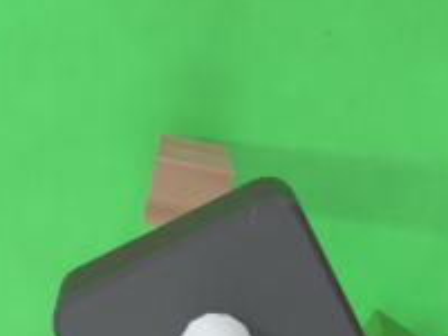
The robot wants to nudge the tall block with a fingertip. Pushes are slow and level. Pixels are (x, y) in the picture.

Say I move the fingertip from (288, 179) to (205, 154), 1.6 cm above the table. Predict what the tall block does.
It slides, and turns counterclockwise by about 30° (seen from above).
